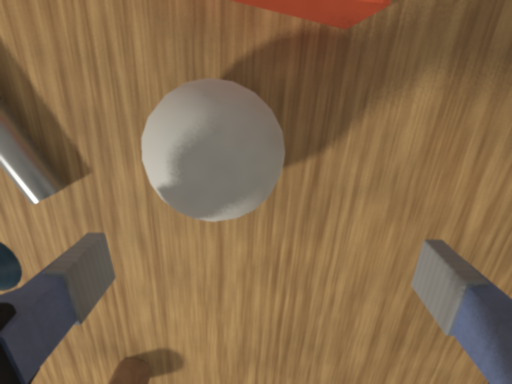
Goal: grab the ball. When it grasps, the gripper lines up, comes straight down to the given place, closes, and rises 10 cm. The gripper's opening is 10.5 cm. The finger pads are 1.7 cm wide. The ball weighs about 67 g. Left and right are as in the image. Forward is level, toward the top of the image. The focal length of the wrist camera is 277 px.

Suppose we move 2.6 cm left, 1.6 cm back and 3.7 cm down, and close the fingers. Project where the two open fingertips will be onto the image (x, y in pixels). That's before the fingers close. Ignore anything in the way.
[104, 236] and [316, 240]

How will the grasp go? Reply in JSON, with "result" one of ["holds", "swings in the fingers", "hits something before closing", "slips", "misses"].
{"result": "misses"}

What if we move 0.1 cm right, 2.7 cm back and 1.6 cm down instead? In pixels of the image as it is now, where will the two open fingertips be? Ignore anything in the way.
[144, 285] and [386, 291]

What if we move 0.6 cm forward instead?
[107, 241] and [420, 247]

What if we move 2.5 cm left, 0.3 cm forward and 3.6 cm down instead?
[97, 202] and [323, 206]

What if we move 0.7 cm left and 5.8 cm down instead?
[153, 191] and [348, 194]

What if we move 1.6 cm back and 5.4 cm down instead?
[167, 222] and [359, 225]

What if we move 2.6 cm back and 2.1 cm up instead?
[94, 365] and [431, 376]

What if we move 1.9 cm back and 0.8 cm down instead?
[131, 281] and [395, 288]
